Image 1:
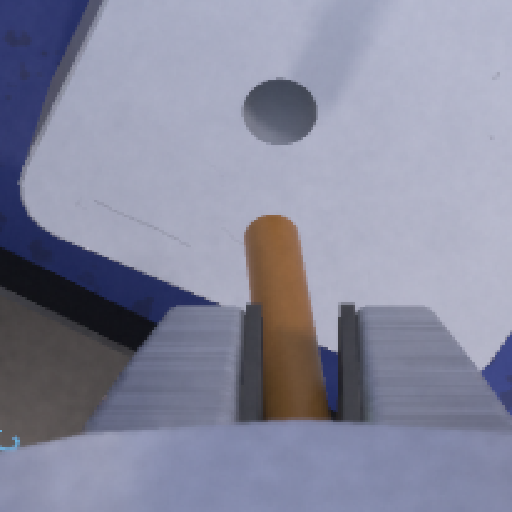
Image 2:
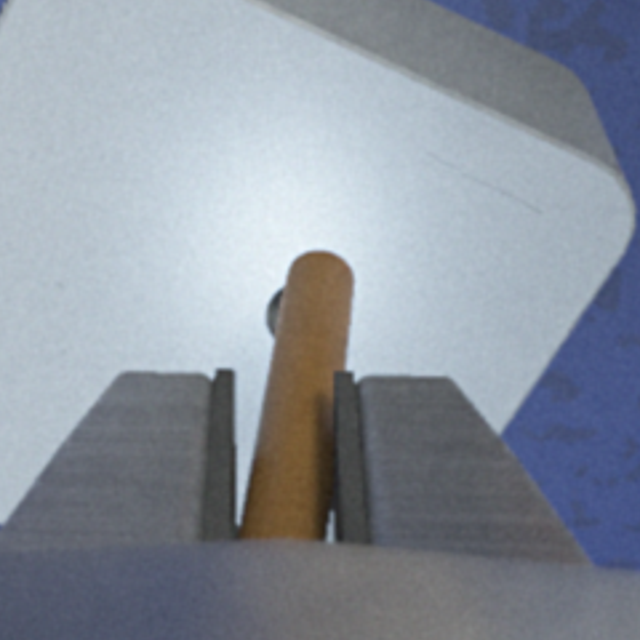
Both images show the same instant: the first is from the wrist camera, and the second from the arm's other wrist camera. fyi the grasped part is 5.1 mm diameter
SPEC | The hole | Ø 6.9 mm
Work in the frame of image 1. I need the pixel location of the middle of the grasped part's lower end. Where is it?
(271, 237)
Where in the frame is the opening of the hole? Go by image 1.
(279, 112)
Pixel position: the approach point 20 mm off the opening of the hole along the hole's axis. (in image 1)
(276, 231)
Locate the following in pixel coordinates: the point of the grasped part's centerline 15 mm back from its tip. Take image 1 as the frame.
(286, 344)
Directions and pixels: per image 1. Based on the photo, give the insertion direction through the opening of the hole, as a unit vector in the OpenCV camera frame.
[0.00, -0.48, 0.88]
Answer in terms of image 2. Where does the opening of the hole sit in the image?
(308, 316)
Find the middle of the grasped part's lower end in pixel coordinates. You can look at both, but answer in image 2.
(320, 280)
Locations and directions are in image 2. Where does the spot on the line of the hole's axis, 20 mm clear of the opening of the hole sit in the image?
(313, 487)
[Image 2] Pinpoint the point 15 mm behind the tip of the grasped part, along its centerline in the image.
(302, 402)
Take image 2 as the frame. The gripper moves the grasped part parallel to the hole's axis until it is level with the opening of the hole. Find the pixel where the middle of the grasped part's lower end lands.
(318, 223)
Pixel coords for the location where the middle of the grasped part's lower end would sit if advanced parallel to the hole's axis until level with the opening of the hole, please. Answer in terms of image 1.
(272, 191)
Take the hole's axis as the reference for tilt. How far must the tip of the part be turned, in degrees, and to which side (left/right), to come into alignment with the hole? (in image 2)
6 degrees, left
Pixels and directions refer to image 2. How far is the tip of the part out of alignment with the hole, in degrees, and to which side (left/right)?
6 degrees, right
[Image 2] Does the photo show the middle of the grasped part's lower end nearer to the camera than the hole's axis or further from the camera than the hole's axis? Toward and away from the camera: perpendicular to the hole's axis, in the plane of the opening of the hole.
Nearer
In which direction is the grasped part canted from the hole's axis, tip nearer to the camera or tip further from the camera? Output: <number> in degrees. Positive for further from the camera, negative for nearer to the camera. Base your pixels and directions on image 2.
2
